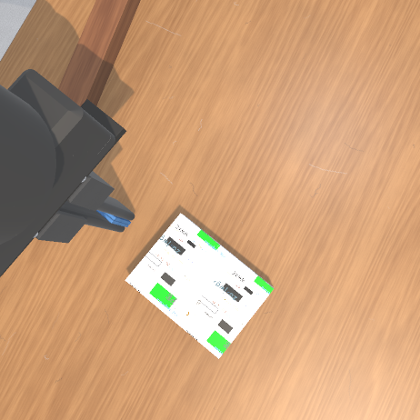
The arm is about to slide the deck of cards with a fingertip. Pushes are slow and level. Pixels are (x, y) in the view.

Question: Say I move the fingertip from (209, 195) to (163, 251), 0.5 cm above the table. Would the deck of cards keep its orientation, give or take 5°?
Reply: No
